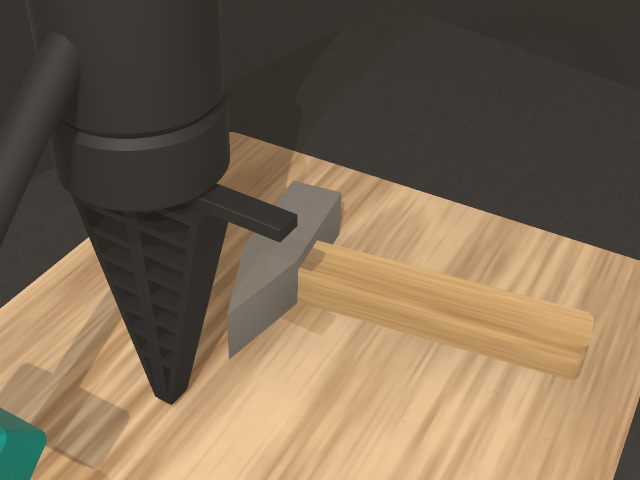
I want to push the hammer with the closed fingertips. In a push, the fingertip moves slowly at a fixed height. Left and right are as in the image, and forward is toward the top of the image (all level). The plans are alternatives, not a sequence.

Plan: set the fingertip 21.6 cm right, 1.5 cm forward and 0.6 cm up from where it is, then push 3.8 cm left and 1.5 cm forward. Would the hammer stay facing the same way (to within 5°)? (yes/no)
yes

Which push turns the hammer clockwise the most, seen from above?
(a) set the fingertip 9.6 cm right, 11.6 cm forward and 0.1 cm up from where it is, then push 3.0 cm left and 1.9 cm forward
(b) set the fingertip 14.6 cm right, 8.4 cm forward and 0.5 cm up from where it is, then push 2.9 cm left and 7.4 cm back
(b)

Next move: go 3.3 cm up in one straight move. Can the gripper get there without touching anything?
Yes.

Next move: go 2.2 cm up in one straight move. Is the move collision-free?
Yes

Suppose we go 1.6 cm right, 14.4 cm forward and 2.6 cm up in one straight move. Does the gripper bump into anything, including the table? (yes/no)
no
